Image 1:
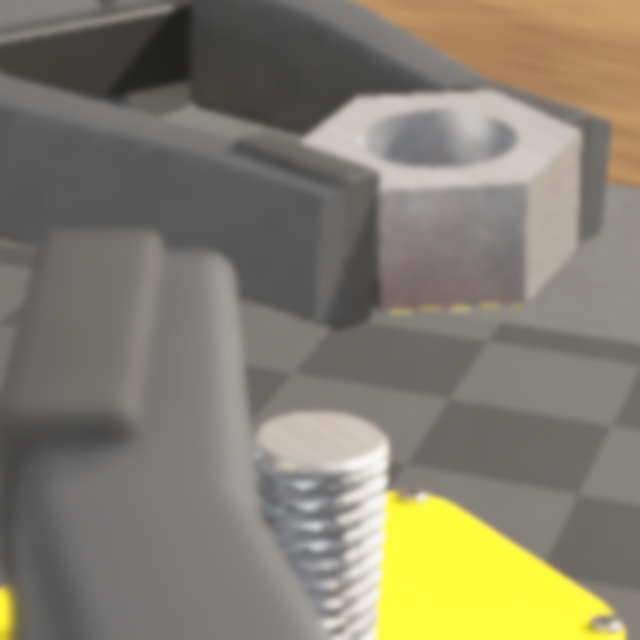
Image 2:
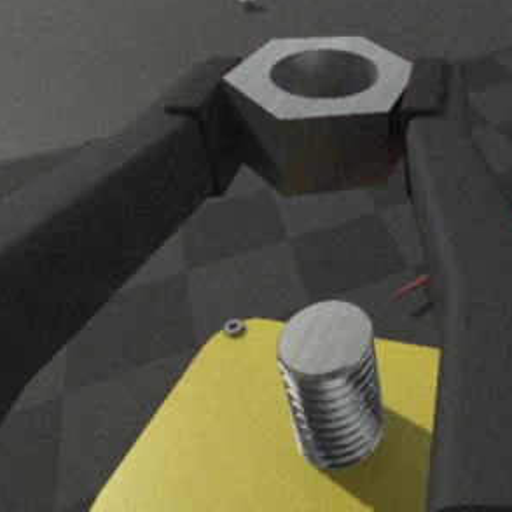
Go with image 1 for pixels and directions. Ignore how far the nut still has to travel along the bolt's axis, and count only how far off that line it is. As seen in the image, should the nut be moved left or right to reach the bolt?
Left
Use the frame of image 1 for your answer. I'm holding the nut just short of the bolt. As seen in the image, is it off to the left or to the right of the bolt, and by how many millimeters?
To the right, 14.8 mm
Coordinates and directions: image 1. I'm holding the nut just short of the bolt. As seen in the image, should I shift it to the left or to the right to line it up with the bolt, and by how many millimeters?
To the left, 14.8 mm
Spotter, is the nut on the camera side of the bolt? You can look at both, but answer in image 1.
Yes
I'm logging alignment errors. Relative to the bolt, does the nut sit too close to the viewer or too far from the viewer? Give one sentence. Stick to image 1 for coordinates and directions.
It sits too close to the viewer.
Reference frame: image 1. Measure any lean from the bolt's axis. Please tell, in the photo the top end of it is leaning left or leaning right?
left
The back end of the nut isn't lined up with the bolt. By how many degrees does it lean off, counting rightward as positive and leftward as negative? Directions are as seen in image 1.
-4.0°
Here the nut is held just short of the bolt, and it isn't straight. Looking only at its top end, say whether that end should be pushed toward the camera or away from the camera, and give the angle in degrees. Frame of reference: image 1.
Away from the camera, 4.7°
